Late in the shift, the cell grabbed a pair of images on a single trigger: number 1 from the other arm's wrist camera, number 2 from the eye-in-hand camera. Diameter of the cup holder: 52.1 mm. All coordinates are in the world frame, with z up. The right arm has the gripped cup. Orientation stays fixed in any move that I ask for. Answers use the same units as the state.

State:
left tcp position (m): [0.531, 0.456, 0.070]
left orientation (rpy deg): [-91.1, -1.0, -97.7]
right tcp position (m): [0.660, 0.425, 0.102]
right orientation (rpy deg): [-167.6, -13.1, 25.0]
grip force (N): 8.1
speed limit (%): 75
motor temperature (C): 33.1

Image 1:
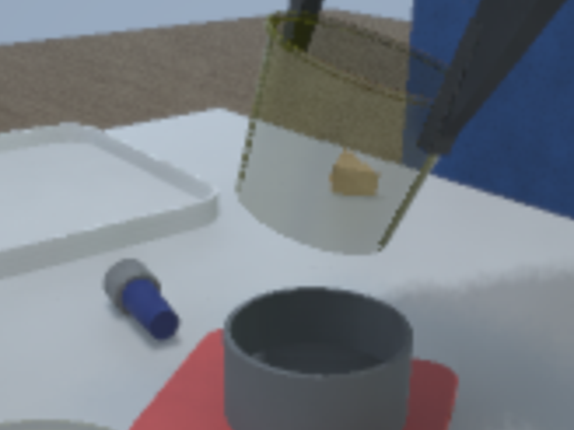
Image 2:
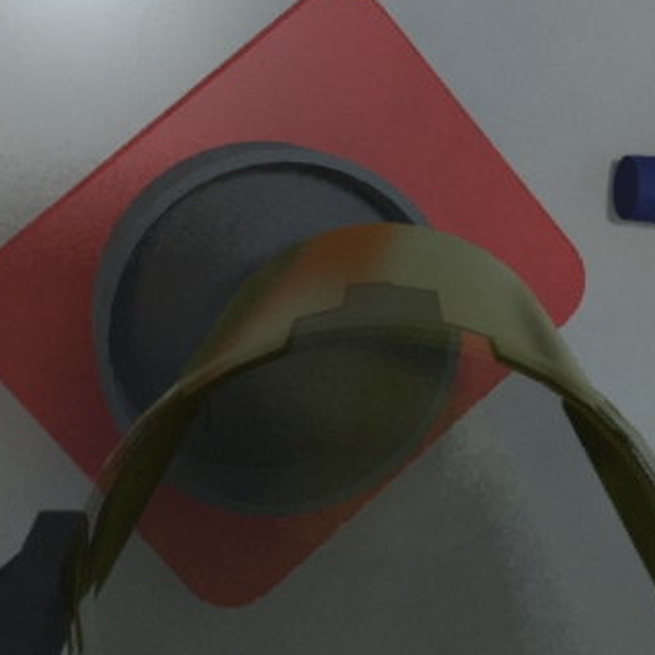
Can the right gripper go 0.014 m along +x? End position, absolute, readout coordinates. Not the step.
[0.674, 0.425, 0.102]
